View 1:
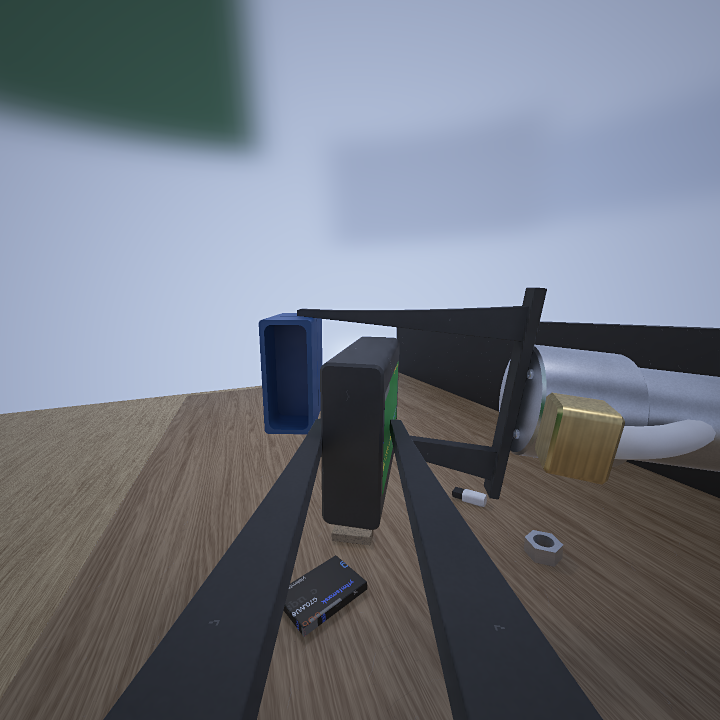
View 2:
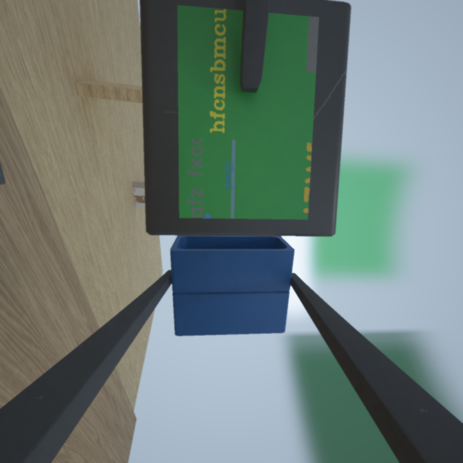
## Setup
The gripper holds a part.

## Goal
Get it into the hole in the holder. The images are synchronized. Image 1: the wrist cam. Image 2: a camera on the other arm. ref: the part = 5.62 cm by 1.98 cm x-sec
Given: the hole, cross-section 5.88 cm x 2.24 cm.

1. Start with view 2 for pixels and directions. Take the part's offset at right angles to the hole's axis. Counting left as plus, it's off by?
-3 mm
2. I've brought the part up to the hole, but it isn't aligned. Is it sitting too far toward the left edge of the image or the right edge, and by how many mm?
The right edge, 3 mm
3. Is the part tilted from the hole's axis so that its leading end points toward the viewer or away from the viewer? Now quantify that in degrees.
Toward, 11°
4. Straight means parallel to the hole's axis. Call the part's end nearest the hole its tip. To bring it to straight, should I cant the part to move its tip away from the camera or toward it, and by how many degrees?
Tip away from the camera, 11°
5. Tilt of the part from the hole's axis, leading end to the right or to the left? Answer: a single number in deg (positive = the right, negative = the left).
1
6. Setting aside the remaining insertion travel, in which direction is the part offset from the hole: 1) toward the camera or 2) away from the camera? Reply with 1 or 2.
1
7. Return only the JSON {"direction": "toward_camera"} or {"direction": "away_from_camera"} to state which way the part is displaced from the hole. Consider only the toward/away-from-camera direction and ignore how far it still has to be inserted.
{"direction": "toward_camera"}
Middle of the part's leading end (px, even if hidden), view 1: (377, 393)
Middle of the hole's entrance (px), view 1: (287, 379)
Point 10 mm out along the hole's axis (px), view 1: (283, 384)
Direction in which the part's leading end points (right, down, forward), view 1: [0.20, -0.22, 0.95]
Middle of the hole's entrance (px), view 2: (231, 242)
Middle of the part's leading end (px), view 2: (240, 233)
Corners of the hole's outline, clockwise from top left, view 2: (181, 236), (277, 236), (289, 249), (175, 249)
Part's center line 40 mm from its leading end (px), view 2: (242, 103)
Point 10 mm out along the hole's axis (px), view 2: (232, 224)
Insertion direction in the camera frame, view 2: [-0.03, 0.96, 0.29]
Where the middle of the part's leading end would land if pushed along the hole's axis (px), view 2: (238, 284)
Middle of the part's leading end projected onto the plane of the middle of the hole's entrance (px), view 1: (375, 383)
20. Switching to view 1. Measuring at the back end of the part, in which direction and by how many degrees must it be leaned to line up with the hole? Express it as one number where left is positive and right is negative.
-10°
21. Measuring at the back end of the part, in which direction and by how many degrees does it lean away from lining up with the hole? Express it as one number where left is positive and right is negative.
+10°
